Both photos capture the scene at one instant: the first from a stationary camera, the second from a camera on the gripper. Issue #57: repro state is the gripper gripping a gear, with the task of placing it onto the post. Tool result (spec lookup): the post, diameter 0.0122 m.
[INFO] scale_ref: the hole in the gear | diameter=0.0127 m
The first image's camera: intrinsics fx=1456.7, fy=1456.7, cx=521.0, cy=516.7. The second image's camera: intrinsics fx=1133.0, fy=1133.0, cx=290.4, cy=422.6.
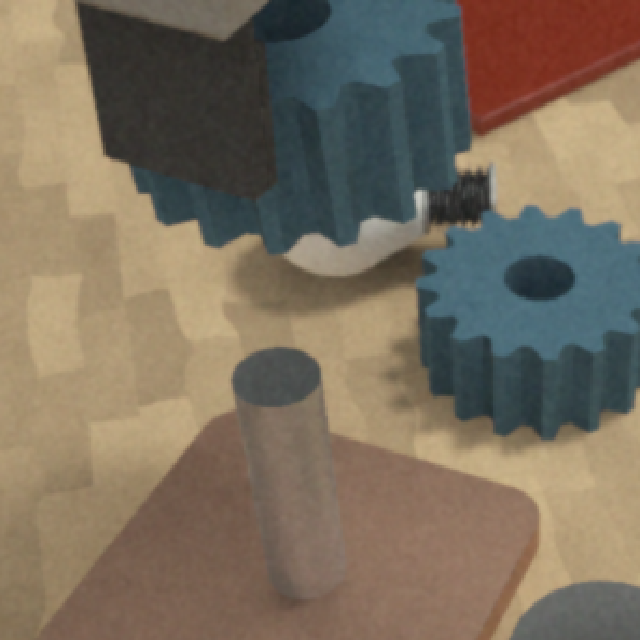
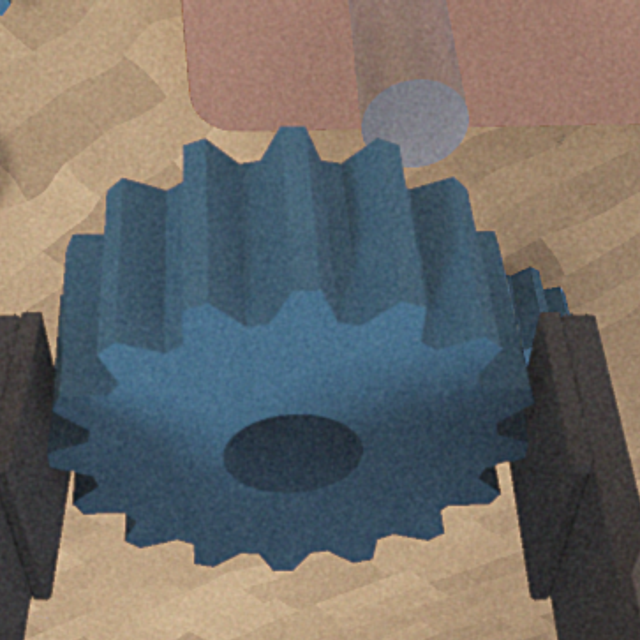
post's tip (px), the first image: (276, 376)
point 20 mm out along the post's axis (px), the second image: (432, 246)
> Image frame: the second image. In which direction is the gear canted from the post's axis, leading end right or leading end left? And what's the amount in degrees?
left, 1°
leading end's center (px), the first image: (303, 148)
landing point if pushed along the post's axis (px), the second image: (277, 135)
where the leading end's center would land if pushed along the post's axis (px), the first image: (322, 306)
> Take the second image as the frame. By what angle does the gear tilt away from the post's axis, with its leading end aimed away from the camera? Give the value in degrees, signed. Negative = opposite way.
-3
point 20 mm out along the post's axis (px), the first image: (257, 257)
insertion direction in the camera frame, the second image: [-0.02, -0.79, 0.62]
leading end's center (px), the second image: (282, 300)
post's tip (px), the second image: (414, 125)
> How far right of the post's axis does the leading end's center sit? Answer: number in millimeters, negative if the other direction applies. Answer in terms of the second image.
-16
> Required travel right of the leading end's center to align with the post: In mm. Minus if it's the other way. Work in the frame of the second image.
+16
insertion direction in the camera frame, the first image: [0.00, 0.67, 0.74]
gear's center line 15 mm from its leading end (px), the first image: (283, 43)
